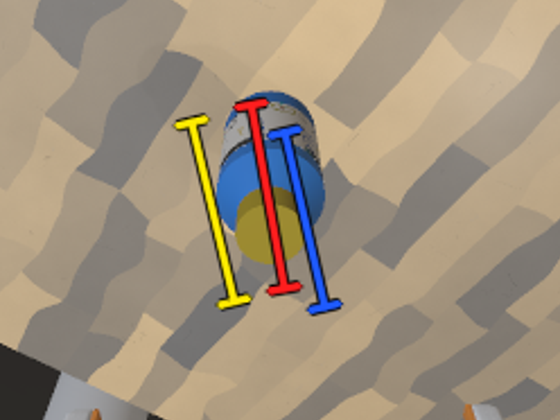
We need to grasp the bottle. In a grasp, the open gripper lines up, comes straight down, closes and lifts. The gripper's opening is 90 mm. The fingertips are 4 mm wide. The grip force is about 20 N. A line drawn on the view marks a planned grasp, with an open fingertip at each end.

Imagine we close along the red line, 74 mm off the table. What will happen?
It's held firmly, and lifts cleanly.
